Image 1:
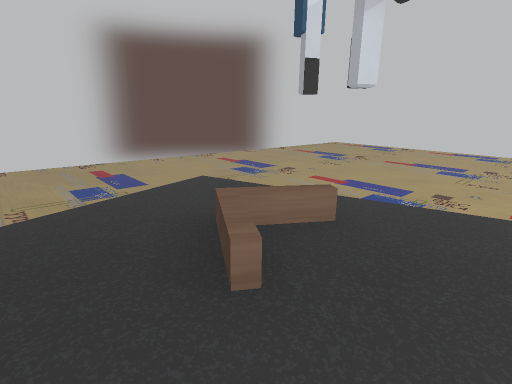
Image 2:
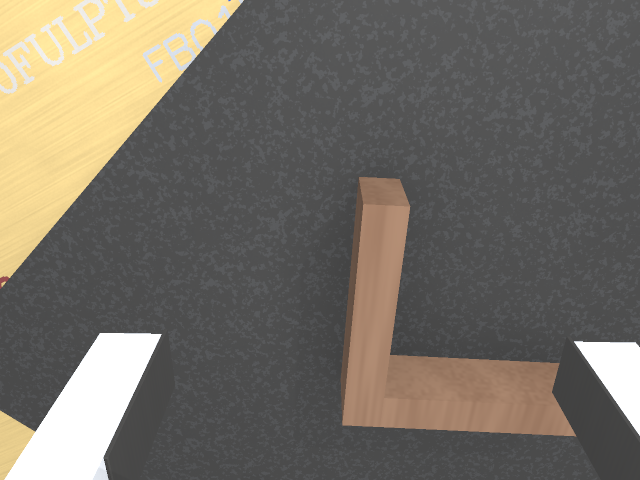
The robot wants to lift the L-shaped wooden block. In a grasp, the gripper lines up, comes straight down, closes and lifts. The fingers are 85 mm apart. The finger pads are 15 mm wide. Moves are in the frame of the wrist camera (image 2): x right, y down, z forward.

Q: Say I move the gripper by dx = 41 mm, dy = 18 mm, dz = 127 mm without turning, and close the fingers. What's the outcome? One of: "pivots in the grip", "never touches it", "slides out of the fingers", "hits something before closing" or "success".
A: success

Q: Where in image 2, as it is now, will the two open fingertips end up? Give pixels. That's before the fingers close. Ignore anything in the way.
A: [338, 335] and [522, 338]

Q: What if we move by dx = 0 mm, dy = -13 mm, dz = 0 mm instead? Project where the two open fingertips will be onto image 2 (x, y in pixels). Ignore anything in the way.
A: [171, 300] and [558, 307]

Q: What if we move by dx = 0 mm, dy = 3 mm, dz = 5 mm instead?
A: [178, 366] and [548, 373]

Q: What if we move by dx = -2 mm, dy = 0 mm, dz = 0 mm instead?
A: [164, 357] and [551, 364]

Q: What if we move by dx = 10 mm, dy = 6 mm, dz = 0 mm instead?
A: [215, 386] and [602, 393]
